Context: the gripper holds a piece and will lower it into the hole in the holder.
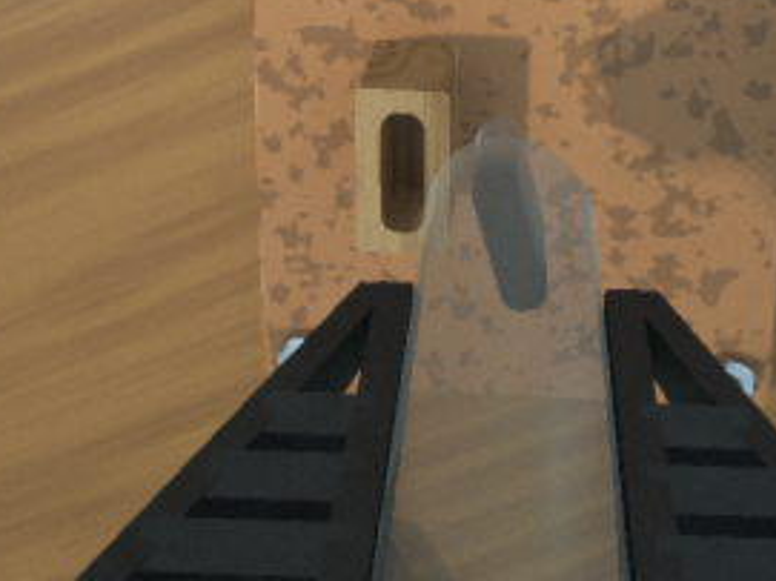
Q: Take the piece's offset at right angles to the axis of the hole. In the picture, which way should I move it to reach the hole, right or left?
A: left
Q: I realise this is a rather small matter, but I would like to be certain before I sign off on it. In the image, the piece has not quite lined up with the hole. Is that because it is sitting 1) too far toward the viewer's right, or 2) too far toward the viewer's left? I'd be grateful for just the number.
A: 1
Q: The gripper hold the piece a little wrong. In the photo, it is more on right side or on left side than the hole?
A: Right side
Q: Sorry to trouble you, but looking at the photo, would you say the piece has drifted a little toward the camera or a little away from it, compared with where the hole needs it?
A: toward
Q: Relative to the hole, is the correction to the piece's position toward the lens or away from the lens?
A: Away from the lens
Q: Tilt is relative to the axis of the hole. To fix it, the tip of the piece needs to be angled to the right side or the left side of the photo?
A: It needs to be angled to the right side.
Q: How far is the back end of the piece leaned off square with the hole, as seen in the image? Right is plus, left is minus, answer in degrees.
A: 2°
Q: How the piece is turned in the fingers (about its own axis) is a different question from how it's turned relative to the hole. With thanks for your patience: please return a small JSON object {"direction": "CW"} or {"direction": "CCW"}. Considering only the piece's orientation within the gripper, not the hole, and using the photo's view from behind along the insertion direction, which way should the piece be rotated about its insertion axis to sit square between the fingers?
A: {"direction": "CW"}
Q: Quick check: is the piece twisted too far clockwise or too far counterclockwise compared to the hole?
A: counterclockwise
